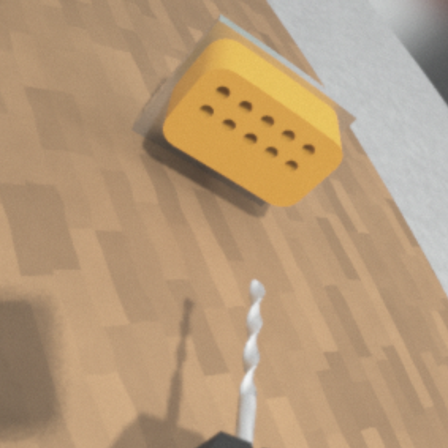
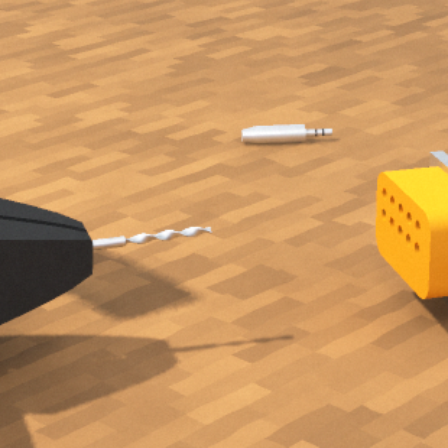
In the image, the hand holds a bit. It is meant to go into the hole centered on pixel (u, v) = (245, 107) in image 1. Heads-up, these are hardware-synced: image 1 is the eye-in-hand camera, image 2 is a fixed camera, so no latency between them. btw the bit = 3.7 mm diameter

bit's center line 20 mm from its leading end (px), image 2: [154, 237]
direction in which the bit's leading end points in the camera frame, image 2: [0.96, -0.11, 0.25]
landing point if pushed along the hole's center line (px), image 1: [262, 120]

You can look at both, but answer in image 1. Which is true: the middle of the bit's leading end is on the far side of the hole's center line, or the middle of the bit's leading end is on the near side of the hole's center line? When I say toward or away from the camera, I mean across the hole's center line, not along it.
far side

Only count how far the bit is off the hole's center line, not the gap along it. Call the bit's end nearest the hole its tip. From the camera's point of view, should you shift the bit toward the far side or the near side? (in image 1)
The near side
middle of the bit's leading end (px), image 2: [210, 229]
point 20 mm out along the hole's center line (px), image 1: [242, 142]
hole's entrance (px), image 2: [392, 201]
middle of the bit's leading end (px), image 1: [257, 284]

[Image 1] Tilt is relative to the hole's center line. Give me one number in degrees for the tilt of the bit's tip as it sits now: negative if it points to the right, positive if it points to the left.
-2°

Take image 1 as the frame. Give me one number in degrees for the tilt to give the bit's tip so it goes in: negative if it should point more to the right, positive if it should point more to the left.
+2°
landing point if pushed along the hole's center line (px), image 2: [399, 209]

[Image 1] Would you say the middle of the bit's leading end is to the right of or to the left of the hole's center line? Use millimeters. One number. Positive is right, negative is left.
5.6

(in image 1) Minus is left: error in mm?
5.6 mm
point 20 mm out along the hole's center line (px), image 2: [341, 207]
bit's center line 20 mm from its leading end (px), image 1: [251, 354]
